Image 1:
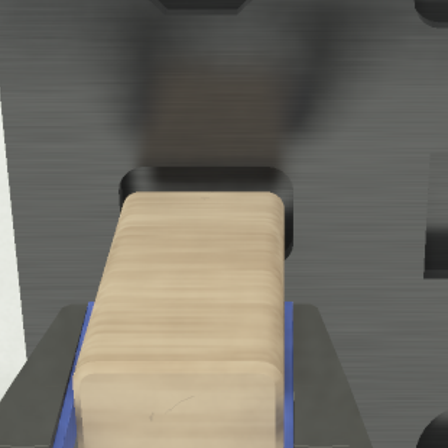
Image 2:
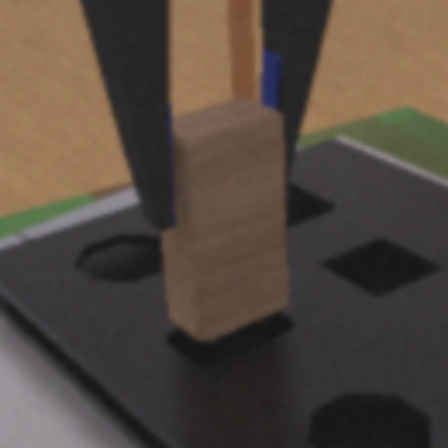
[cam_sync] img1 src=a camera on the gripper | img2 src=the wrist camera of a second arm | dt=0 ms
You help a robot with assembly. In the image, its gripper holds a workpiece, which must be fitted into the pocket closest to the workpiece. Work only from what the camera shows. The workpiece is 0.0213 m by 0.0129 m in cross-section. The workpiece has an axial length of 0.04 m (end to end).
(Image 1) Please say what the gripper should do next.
It's lined up and straight, so slide it straight in.

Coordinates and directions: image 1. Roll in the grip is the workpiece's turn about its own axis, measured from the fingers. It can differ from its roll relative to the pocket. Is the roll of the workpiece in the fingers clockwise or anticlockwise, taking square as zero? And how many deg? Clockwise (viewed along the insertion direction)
0°
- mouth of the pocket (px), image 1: (206, 217)
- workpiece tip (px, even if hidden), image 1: (204, 232)
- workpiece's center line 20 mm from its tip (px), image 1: (193, 314)
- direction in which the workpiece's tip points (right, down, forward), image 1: [0.00, -0.37, 0.93]
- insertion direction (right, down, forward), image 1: [0.00, -0.37, 0.93]
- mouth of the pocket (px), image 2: (230, 331)
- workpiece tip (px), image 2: (229, 312)
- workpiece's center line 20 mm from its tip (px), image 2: (223, 219)
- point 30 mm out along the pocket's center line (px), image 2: (221, 190)
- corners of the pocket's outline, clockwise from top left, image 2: (157, 336), (255, 295), (302, 325), (202, 371)
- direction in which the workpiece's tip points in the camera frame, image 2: [0.03, 0.85, 0.52]
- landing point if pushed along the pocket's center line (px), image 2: (230, 331)
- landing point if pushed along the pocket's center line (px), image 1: (206, 217)
